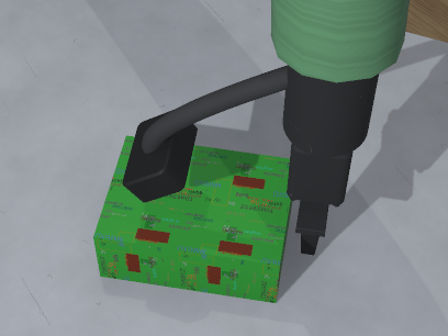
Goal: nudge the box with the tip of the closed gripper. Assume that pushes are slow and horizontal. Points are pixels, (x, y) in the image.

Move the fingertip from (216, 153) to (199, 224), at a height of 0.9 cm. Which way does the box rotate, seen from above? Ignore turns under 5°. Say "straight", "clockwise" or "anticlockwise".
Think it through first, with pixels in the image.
In the image, it goes mostly down.
The center of mass is at (199, 217). Projected to the push's height, it's at (199, 230).
The push's line passes through the center of mass.
Pushing down, through the center of mass, slides it with almost no turn.
Answer: straight
